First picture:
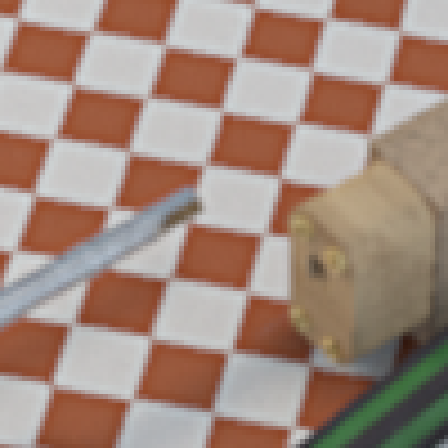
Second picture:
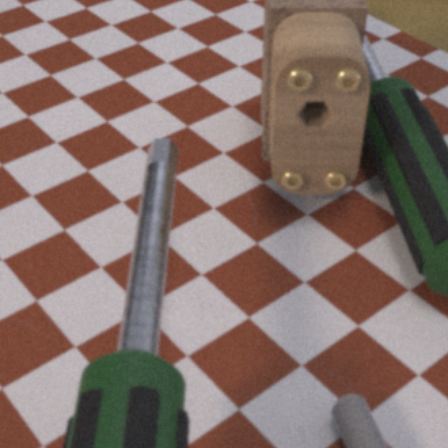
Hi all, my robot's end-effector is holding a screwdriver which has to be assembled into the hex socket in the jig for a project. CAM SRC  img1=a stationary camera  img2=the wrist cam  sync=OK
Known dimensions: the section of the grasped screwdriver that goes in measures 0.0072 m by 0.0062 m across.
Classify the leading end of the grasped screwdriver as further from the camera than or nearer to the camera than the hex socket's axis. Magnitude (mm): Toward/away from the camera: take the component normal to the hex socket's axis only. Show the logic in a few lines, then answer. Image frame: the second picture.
The second picture: leading end at x=163, y=147, hex socket at x=315, y=115
The first picture: leading end at x=195, y=200, hex socket at x=317, y=272
Let g be the gap along the axis, d the offset away from the second picture's camera, and s the offset to the right in the second picture
s ≈ -36.0 mm
In the second picture it looks 2.1 mm out along the axis: 0.56 g + 0.82 d + 0.15 s = 2.1
In the first picture it looks 14.8 mm out along the axis: 0.91 g + 0.35 d - 0.24 s = 14.8
Solving: g = 4.4 mm, d = 6.1 mm
Answer: further, 6.1 mm
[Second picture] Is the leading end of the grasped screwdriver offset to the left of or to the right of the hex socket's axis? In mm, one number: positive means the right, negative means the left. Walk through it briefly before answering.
Leading end at x=163, y=147, hex socket at x=315, y=115
Gap along the axis ≈ 4.6 mm
Pushed straight in, it lands at x=165, y=136
Its miss has a component of 150.2 px to the left
Scale that way ≈ 4.17 px/mm
Offset = 150.2 / 4.17 = 36.0 mm
Answer: -36.0
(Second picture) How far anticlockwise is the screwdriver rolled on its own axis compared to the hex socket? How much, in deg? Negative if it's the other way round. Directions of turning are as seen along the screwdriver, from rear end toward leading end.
0
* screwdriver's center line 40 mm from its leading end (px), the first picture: x=42, y=285
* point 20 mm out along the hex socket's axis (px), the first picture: x=241, y=316
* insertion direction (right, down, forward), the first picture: [0.74, -0.49, 0.46]
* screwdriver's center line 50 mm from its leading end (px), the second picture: x=143, y=304
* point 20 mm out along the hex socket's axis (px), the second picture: x=322, y=167
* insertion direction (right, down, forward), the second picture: [0.01, -0.67, 0.74]
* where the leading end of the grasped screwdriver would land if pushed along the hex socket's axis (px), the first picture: x=212, y=190
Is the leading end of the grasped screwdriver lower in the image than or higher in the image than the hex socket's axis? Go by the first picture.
higher
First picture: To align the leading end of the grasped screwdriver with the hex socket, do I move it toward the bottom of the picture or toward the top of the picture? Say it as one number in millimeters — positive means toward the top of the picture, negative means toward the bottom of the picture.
-25.8
